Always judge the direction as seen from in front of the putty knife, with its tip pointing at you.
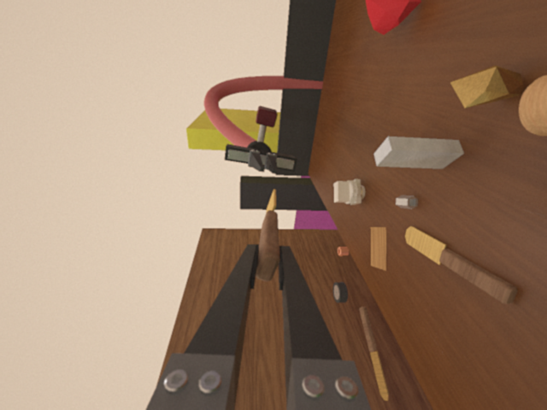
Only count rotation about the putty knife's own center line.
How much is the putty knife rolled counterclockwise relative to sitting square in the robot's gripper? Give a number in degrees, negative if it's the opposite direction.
16
